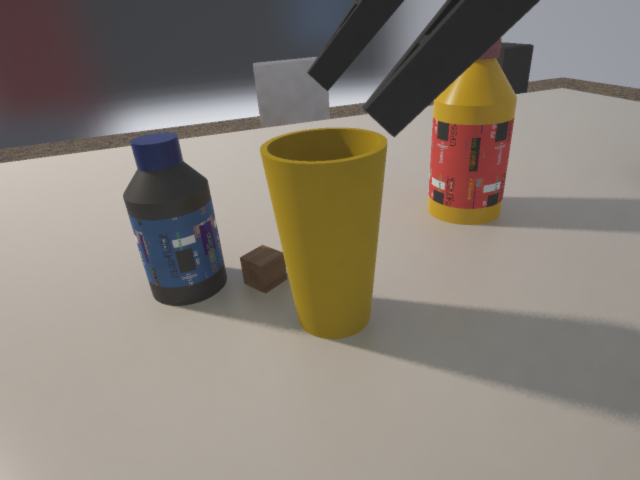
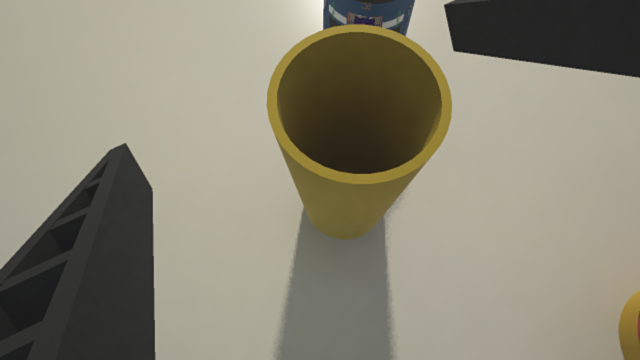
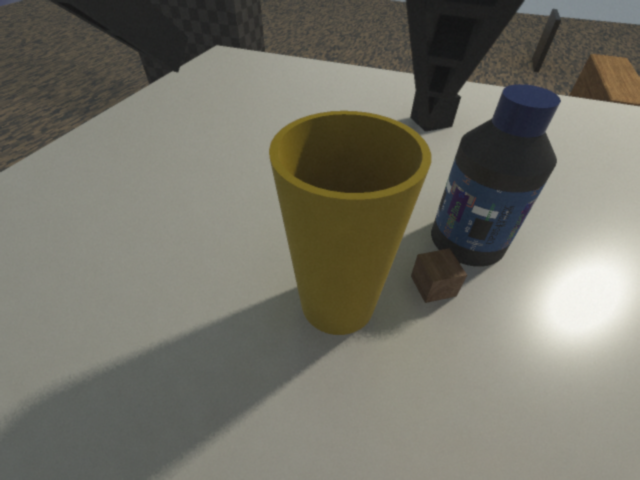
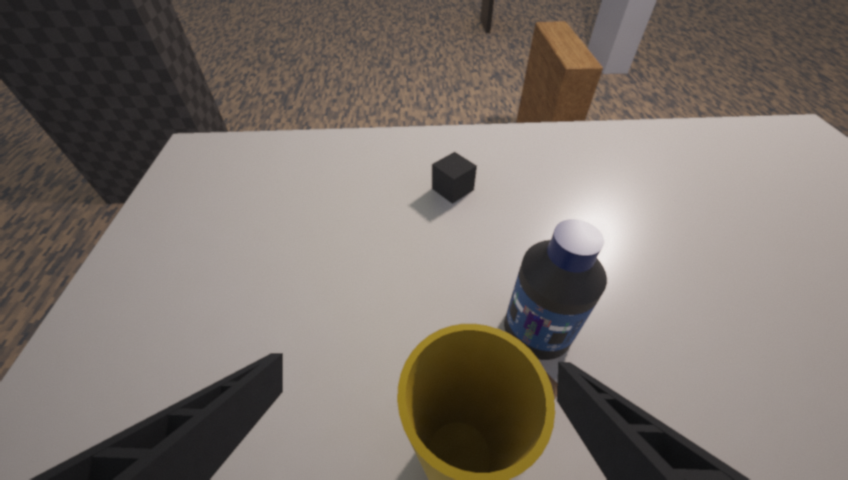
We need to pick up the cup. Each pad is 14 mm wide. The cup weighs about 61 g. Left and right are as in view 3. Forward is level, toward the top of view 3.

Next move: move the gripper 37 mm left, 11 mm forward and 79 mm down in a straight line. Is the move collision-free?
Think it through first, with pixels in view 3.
Path of the gripper's tip: [291, 76] to [231, 217]
Height above the table: 135 mm to 56 mm
After 34 mm, a finger hits the cup at [375, 191].
Answer: No
